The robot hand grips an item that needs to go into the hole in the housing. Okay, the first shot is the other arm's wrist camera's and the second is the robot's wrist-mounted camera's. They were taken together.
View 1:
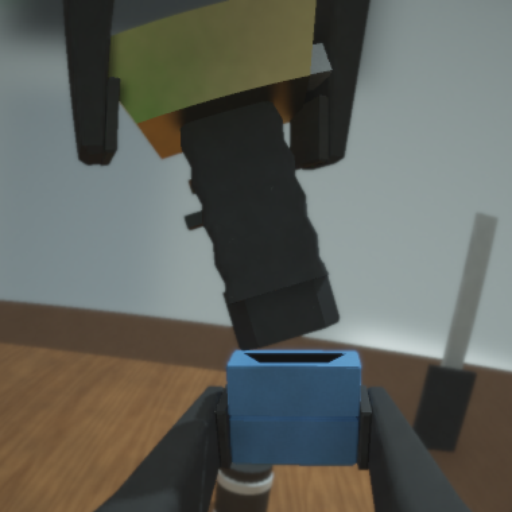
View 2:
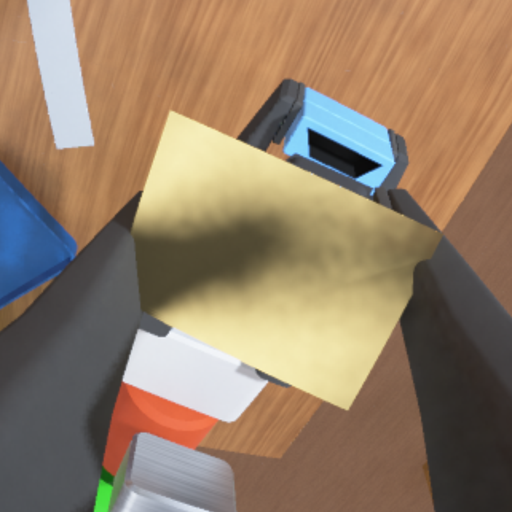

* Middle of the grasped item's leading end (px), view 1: (291, 337)
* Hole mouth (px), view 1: (294, 357)
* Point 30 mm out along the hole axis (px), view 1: (293, 218)
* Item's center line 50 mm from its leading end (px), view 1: (225, 113)
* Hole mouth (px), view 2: (339, 157)
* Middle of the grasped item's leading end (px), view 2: (329, 181)
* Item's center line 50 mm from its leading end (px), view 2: (286, 237)
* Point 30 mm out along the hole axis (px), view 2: (342, 216)
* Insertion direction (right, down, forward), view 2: [0.04, -0.52, 0.86]
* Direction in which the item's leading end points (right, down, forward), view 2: [0.21, -0.25, 0.94]
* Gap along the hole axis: 6 mm
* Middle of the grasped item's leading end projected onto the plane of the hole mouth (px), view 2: (329, 170)
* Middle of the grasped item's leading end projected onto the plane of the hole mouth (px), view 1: (292, 364)
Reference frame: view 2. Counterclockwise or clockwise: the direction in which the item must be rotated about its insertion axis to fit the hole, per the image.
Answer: clockwise
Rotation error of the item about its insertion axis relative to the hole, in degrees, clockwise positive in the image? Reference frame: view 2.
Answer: -7
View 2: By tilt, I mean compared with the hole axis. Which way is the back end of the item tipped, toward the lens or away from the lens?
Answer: Toward the lens
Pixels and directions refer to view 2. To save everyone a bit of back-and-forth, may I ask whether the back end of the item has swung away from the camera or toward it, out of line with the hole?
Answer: Toward
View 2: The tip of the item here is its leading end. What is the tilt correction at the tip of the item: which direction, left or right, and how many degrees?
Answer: Left, 9°
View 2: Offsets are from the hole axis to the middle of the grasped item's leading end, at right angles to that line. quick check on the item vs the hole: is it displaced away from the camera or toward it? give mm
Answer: away from the camera, 4 mm
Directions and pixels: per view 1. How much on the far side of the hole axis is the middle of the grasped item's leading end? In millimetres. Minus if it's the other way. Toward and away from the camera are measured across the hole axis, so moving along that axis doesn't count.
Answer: -5
